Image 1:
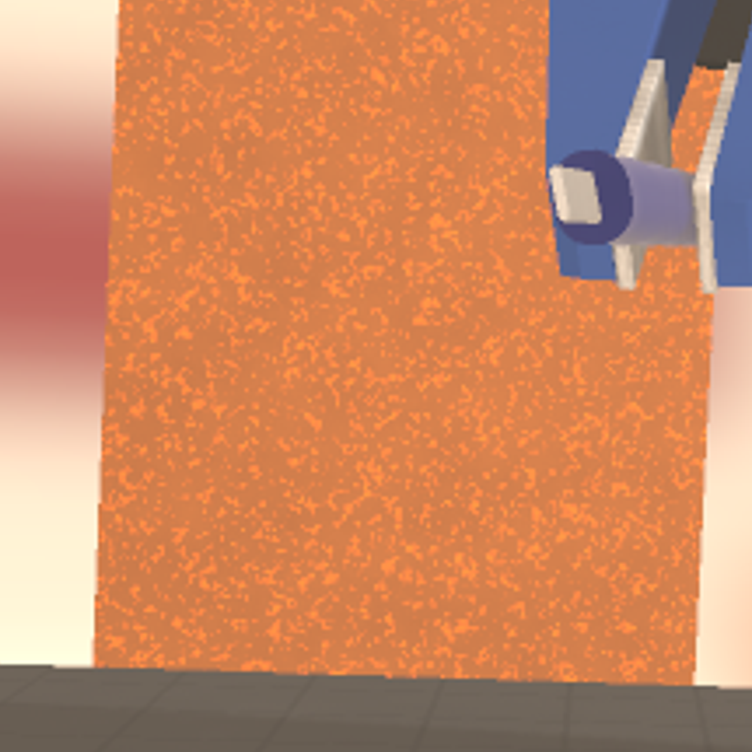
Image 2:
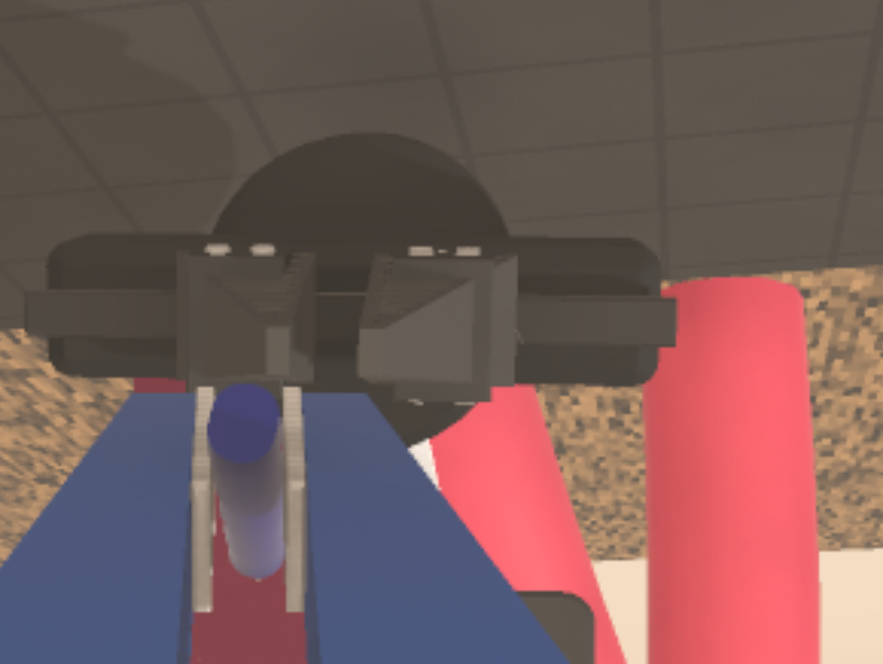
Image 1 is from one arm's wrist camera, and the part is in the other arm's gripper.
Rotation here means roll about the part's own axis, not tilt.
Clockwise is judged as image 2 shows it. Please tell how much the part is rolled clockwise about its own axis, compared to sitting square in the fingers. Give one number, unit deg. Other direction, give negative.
14
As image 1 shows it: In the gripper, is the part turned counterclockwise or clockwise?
Counterclockwise
